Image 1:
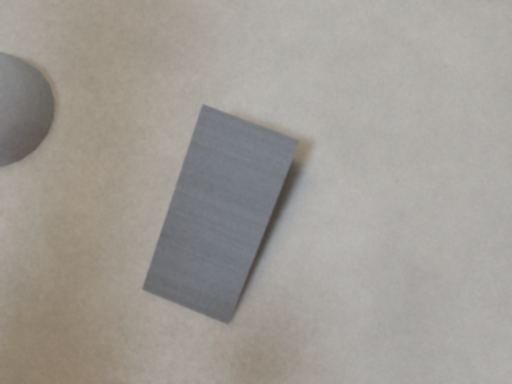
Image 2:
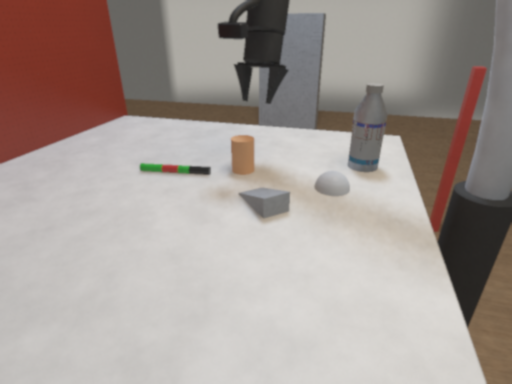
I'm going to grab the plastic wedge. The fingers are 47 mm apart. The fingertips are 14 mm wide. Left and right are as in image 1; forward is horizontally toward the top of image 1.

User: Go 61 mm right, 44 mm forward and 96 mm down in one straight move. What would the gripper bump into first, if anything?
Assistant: The plastic cylinder
